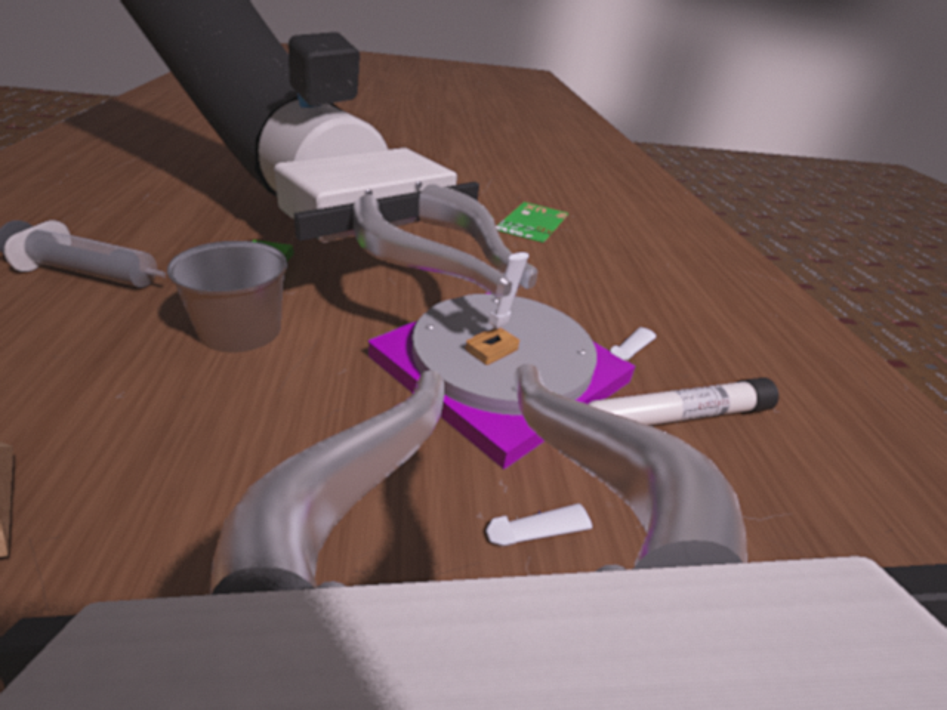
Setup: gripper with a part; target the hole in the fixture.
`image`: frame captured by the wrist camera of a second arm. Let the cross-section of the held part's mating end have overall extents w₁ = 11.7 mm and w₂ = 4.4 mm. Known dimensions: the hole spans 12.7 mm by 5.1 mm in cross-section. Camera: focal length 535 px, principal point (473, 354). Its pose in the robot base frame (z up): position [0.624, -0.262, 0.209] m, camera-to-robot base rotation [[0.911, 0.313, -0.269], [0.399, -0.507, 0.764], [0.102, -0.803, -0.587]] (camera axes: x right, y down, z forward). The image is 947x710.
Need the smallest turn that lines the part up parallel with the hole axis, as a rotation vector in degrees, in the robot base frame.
[-1, -7, 0]
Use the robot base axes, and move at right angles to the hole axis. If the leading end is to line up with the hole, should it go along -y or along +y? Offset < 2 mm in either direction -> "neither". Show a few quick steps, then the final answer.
Move right ≈ -1.4 mm, along [0.96, 0.29, 0.00]
Move farther from the camera ≈ -6.3 mm, along [-0.29, 0.96, 0.00]
y: -1.4 × 0.29 + -6.3 × 0.96 = -6.5 mm
So: -y
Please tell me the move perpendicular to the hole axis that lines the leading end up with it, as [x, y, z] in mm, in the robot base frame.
[0.5, -6.4, 0.0]
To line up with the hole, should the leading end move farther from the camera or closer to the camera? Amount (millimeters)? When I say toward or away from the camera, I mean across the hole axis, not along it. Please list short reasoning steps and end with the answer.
Leading end at (498, 326), hole at (493, 340)
Gap along the axis ≈ 4.5 mm
Pushed straight in, it lands at (497, 334)
Its miss has a component of 6.8 px farther from the camera
Scale that way ≈ 1.09 px/mm
Offset = 6.8 / 1.09 = 6.2 mm
So: Closer, 6.2 mm
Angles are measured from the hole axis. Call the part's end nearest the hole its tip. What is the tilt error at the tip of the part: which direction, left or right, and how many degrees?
Left, 6°
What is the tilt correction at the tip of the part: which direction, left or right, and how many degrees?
Right, 6°
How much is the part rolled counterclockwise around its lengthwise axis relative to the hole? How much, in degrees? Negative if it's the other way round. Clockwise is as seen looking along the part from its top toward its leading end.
-4
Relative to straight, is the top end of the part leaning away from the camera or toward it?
It leans 3 degrees toward the camera.
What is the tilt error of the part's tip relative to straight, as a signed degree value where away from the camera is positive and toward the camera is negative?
+3°
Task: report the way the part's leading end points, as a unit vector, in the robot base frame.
[-0.12, 0.02, -0.99]
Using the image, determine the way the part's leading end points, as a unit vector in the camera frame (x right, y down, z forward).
[-0.20, 0.75, 0.63]
